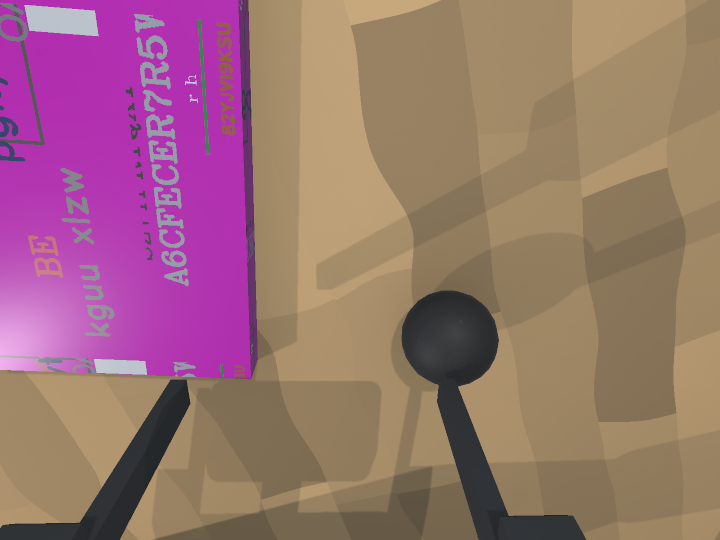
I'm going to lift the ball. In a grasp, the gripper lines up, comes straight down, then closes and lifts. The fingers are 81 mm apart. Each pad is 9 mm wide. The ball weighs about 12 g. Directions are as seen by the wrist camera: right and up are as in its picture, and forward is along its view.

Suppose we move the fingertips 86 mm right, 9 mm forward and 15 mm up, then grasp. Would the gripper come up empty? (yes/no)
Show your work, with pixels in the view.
Open fingertips: (450, 339) and (677, 338)
Their height above the table: 23 mm
Way in: a finger hits the ball at (453, 365).
Answer: yes
